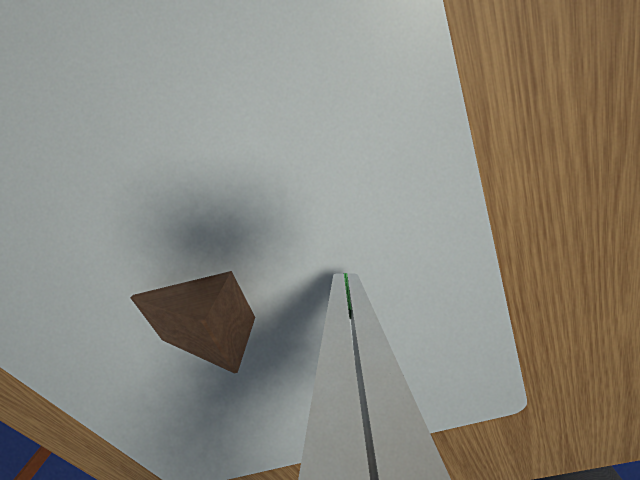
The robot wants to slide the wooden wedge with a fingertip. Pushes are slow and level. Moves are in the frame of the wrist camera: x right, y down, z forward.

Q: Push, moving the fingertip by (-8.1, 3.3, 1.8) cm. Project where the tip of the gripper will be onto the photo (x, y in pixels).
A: (208, 327)

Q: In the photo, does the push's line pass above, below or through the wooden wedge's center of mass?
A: Below it

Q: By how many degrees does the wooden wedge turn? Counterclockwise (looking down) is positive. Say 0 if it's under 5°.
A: -20
